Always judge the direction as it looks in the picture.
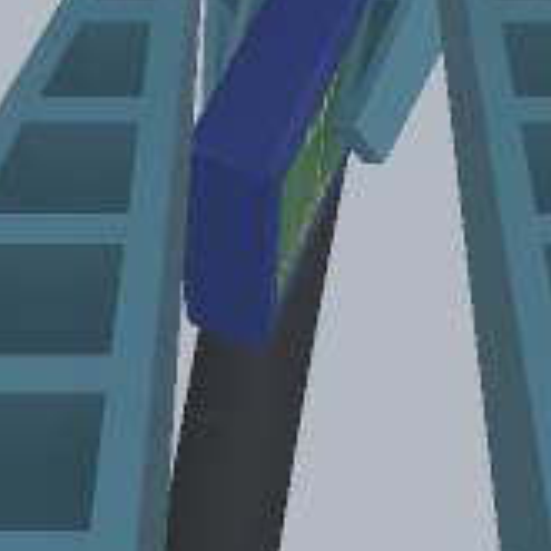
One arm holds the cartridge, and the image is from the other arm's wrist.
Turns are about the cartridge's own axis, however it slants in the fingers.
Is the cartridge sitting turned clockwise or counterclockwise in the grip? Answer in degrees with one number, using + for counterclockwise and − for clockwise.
-20

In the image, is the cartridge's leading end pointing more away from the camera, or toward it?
toward

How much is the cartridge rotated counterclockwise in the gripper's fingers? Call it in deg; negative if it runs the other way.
-20
